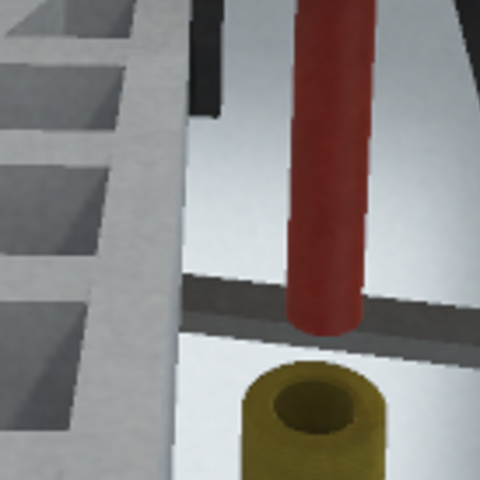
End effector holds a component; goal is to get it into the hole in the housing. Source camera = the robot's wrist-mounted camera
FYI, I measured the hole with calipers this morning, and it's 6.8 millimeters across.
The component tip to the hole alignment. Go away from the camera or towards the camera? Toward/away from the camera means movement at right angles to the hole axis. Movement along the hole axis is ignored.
towards

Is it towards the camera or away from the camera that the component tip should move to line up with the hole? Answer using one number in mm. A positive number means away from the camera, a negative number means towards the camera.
-2.3

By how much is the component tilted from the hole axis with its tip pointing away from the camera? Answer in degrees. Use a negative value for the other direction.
0.0

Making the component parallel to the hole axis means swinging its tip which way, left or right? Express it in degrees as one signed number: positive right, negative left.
0.0
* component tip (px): (323, 312)
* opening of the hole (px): (314, 403)
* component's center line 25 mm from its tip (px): (334, 33)
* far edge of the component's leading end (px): (324, 289)
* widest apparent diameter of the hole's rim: 83 px
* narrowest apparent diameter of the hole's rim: 54 px
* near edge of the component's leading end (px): (322, 336)
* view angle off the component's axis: 55.3°
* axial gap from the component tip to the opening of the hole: 6.9 mm
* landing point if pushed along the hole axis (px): (320, 385)
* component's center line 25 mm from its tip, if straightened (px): (334, 33)
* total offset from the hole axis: 2.4 mm
